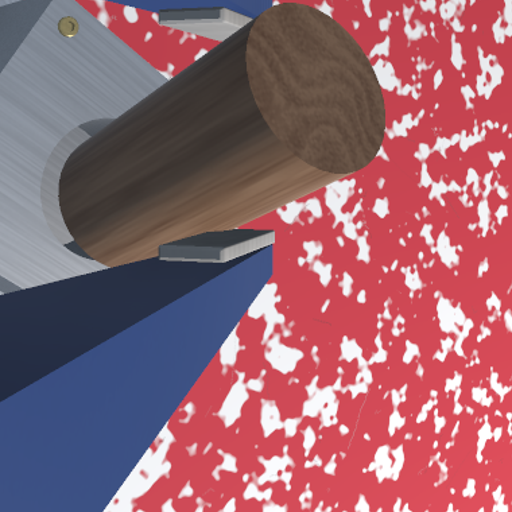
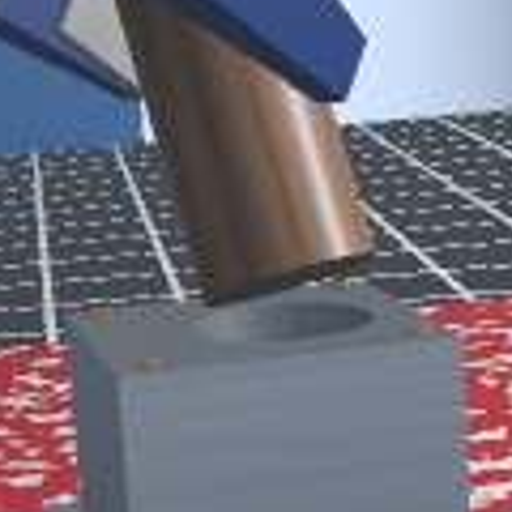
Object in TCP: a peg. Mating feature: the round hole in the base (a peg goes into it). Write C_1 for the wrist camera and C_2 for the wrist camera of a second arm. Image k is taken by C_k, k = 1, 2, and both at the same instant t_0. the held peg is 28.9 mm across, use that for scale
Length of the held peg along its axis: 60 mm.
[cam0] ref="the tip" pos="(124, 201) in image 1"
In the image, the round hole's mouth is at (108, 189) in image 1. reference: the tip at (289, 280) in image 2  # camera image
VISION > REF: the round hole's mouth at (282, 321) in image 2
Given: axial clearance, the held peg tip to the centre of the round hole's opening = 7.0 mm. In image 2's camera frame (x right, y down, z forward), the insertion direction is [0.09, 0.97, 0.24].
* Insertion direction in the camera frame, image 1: [-0.63, 0.00, 0.77]
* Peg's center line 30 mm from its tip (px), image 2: (237, 104)
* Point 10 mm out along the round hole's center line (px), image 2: (278, 261)
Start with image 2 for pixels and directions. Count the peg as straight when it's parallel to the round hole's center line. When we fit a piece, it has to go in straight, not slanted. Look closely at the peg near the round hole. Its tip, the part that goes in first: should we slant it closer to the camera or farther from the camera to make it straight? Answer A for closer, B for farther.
B
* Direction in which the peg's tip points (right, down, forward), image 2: [0.27, 0.96, -0.07]
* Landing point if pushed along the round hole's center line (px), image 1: (108, 199)
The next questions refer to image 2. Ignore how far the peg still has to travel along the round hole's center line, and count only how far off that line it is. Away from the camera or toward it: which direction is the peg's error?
Toward the camera.
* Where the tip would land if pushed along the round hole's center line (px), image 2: (292, 322)
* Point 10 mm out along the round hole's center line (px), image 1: (132, 191)
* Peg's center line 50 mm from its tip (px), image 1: (279, 109)
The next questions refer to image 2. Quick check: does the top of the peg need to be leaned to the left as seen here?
No.
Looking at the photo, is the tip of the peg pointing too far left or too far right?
It's pointing too far right.
